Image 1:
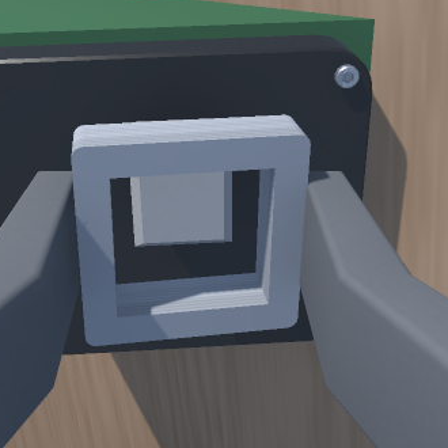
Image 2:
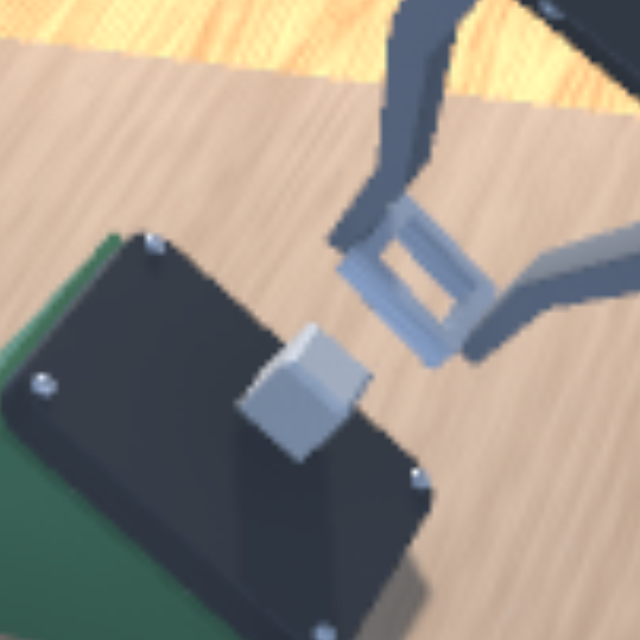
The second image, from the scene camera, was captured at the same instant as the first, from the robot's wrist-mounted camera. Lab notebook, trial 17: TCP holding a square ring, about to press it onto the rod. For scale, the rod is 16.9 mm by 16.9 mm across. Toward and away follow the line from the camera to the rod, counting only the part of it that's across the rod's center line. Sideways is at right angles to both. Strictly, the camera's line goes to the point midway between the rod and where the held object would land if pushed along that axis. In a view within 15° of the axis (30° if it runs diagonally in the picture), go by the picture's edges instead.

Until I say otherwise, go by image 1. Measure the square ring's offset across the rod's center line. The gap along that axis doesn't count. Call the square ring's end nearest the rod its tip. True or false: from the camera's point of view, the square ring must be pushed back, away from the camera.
True
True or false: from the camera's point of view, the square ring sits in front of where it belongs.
True
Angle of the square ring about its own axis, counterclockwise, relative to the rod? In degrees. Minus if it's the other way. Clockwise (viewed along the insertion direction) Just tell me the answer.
-1.5
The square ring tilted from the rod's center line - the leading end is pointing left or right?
Left
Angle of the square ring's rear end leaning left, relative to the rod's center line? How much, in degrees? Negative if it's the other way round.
-4.9
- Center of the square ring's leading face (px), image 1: (186, 216)
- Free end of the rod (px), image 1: (182, 206)
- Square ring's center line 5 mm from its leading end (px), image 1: (191, 236)
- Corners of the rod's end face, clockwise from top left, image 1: (138, 171), (223, 167), (224, 239), (143, 243)
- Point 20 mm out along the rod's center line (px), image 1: (188, 281)
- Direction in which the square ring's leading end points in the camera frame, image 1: [-0.13, -0.36, 0.92]
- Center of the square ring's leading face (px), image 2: (406, 289)
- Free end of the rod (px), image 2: (333, 366)
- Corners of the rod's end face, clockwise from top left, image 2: (319, 326), (370, 371), (347, 406), (295, 360)
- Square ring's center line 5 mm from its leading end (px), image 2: (423, 276)
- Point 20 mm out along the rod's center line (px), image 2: (394, 309)
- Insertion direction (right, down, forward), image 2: [-0.48, 0.53, 0.70]
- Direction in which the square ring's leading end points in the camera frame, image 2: [-0.55, 0.49, 0.68]
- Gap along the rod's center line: 18.9 mm
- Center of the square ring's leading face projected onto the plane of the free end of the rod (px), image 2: (349, 343)
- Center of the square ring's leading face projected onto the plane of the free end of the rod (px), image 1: (180, 155)
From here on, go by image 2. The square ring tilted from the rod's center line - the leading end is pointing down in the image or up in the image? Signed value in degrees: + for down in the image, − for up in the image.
-4.6
